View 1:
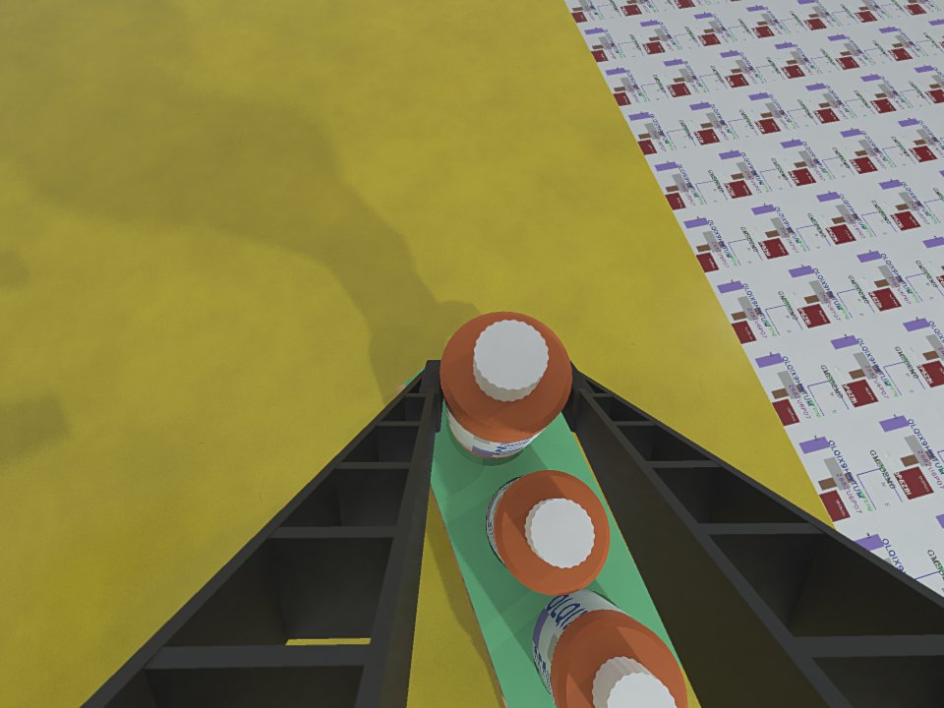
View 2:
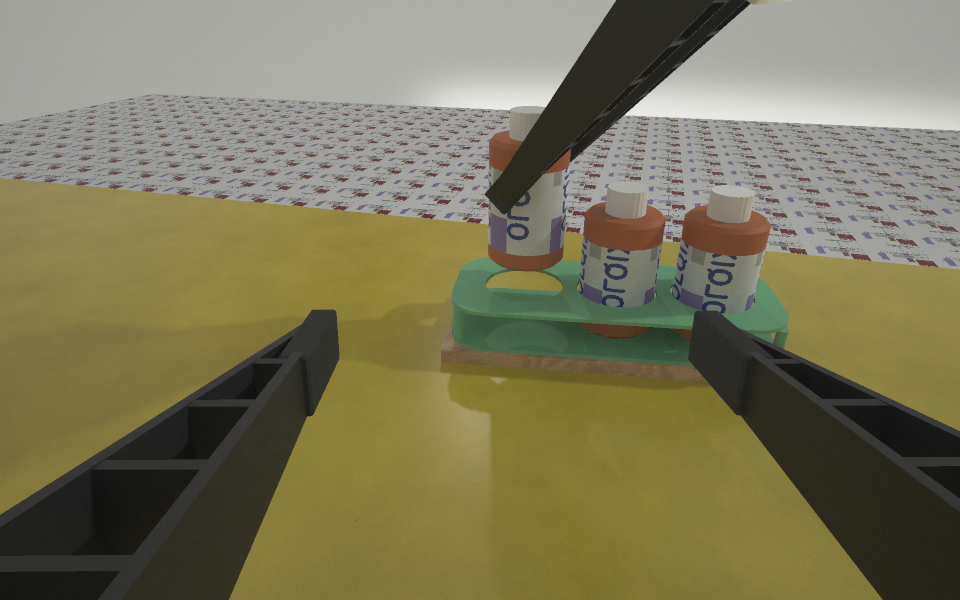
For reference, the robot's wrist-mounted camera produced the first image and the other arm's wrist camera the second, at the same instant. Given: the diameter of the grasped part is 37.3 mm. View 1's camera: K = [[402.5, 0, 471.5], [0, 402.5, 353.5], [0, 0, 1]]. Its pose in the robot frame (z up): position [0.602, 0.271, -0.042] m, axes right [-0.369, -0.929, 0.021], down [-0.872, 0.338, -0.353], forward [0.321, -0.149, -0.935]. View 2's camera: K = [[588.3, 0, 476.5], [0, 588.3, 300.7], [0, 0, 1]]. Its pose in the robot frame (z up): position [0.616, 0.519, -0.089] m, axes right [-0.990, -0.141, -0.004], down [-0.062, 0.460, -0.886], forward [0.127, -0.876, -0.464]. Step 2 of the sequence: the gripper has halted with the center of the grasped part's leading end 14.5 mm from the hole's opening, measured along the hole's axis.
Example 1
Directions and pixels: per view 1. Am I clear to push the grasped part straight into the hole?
Yes. It's lined up and straight, so guide it straight in.
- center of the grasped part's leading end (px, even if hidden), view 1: [493, 413]
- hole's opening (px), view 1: [490, 420]
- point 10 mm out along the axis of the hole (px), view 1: [491, 416]
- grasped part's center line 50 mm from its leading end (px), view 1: [503, 378]
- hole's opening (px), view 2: [524, 283]
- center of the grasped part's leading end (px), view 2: [525, 257]
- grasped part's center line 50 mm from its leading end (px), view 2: [529, 157]
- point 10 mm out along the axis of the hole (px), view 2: [524, 265]
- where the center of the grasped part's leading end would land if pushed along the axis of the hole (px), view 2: [524, 283]
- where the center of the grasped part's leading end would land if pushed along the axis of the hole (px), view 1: [490, 420]
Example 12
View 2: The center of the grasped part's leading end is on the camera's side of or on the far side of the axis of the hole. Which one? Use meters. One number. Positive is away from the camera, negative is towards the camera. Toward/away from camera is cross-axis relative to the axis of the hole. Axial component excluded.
0.0002
